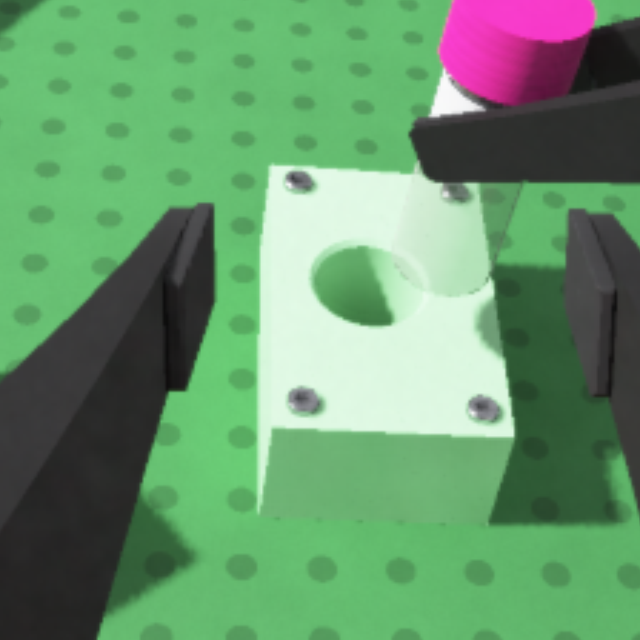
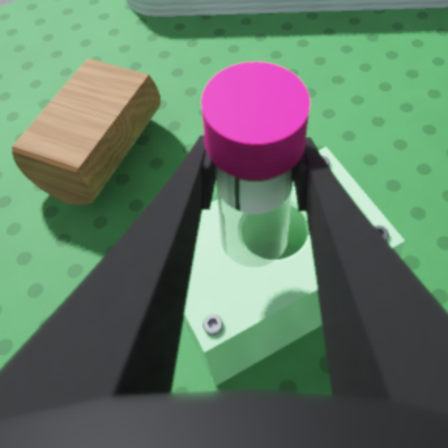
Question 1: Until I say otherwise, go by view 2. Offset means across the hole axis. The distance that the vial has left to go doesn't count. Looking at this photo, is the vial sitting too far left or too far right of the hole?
It's sitting too far left.
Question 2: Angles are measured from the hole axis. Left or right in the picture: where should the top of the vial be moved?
Left
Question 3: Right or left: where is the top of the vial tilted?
right
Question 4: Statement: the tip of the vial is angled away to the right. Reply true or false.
false
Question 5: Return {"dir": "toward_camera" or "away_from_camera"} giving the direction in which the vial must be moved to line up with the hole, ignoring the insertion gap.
{"dir": "away_from_camera"}
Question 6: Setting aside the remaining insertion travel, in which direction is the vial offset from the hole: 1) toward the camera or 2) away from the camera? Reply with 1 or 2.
1
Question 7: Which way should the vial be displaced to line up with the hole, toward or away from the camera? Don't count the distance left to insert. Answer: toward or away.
away
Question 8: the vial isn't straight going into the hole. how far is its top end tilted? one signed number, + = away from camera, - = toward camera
-3°
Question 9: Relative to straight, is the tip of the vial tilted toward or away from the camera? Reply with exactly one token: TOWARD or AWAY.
AWAY
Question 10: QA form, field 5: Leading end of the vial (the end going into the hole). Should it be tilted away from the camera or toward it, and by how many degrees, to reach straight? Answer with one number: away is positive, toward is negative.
-3°
